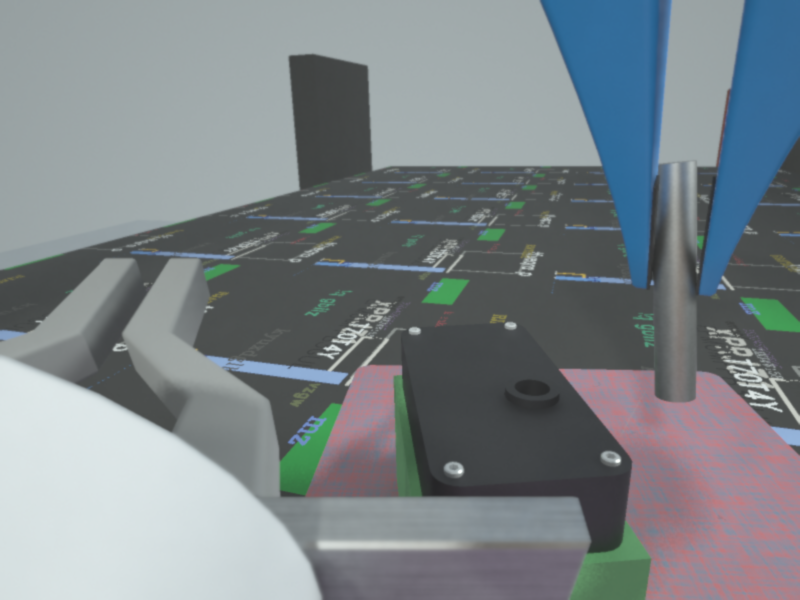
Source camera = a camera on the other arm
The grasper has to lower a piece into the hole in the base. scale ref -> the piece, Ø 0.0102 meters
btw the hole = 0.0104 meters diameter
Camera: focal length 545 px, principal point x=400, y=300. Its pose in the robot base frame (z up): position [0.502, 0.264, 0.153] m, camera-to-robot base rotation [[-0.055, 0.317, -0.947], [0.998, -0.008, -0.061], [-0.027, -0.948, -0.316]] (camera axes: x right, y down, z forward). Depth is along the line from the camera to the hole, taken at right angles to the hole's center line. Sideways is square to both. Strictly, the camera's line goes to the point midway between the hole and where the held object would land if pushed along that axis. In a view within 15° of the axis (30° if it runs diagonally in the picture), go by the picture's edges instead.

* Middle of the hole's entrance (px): x=532, y=387
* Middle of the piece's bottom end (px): x=675, y=395
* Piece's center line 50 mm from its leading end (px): x=674, y=211
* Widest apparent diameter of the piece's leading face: 41 px
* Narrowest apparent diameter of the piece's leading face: 14 px
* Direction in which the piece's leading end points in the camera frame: [0.10, 0.98, 0.19]
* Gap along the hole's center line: 3 mm
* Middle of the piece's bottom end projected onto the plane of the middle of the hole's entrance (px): x=673, y=406
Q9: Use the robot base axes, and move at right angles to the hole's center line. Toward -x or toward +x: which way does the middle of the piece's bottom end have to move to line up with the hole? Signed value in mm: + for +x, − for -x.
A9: -11
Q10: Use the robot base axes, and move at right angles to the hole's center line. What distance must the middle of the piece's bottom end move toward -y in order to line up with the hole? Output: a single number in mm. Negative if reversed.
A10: 37
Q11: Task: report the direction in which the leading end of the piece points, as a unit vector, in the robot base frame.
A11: [0.12, 0.08, -0.99]
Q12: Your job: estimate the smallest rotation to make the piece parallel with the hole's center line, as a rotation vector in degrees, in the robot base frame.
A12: [-5, 7, 0]
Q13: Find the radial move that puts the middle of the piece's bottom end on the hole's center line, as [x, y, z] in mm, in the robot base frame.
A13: [-10.7, -36.6, 0.0]
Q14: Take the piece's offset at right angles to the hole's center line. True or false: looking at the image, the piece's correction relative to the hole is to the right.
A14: False
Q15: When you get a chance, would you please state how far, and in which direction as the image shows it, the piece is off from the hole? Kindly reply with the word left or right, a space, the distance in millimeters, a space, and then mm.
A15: right 38 mm
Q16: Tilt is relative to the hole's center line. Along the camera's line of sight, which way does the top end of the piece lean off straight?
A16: Away from the camera
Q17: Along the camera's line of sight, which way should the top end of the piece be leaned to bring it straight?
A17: Toward the camera
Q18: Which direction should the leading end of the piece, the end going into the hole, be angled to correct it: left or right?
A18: left
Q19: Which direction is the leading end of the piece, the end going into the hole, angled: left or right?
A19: right
